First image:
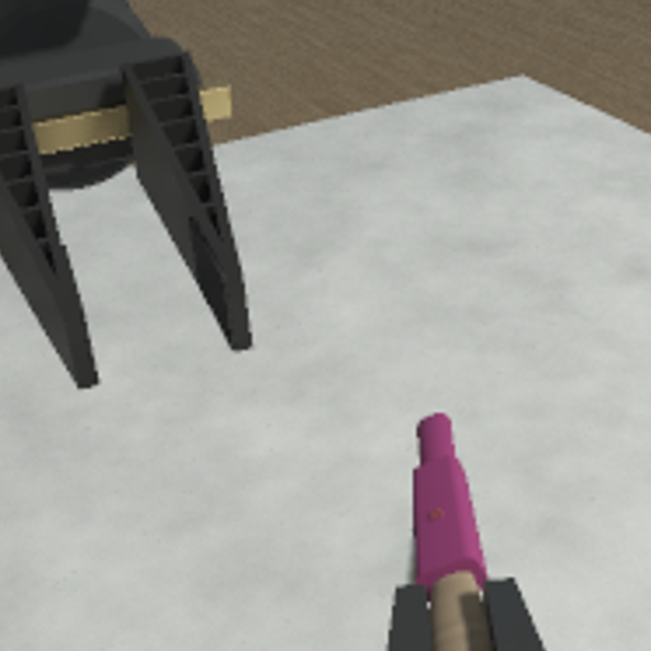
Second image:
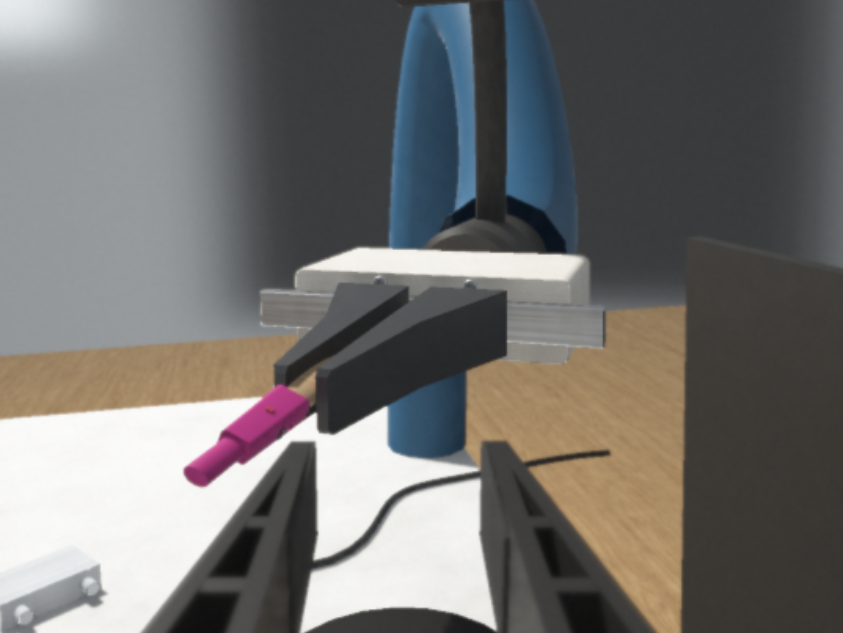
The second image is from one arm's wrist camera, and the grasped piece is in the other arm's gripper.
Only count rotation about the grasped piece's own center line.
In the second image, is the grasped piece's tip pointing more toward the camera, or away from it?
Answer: Toward
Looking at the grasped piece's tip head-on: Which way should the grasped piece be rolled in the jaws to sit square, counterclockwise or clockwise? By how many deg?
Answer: 24° counterclockwise
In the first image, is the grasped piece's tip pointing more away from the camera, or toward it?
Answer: Away
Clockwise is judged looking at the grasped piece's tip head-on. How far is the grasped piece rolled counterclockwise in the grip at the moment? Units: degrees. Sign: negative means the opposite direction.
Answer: -24
